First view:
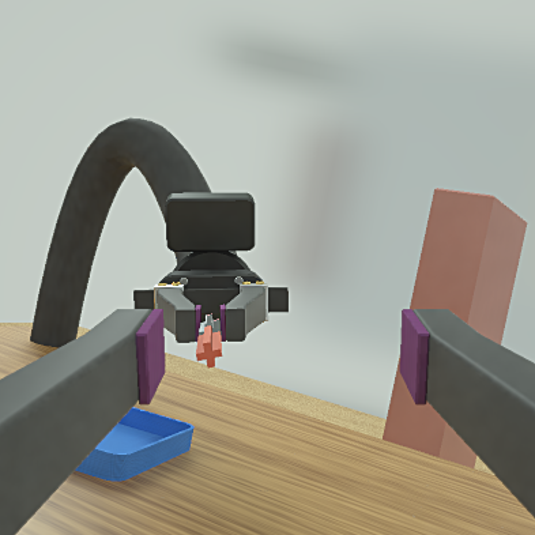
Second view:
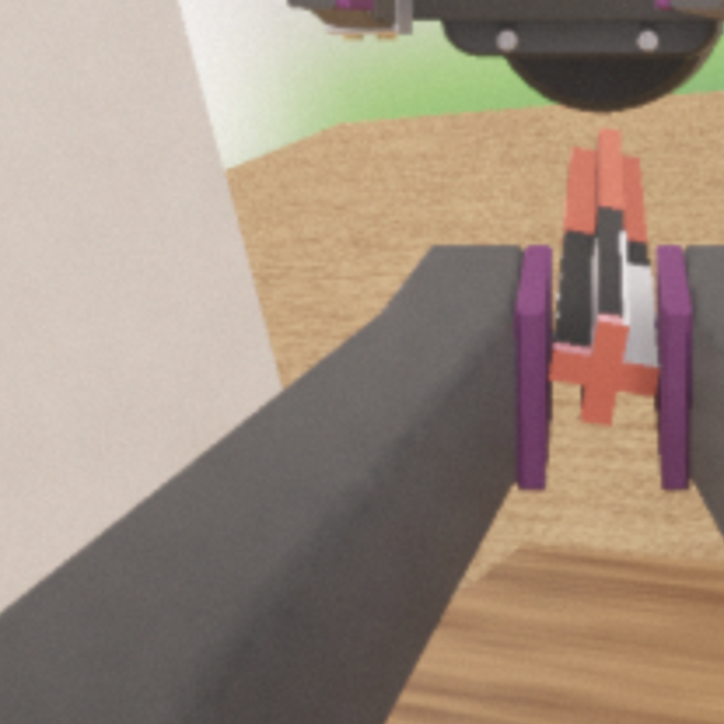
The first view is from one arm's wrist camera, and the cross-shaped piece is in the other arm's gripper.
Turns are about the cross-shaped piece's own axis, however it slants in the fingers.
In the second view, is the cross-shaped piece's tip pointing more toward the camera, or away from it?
away

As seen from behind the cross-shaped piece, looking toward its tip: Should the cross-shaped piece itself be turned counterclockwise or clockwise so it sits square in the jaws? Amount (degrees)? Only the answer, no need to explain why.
counterclockwise, 10°

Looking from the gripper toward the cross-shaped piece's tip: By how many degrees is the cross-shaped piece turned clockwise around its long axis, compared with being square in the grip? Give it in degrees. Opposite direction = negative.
10
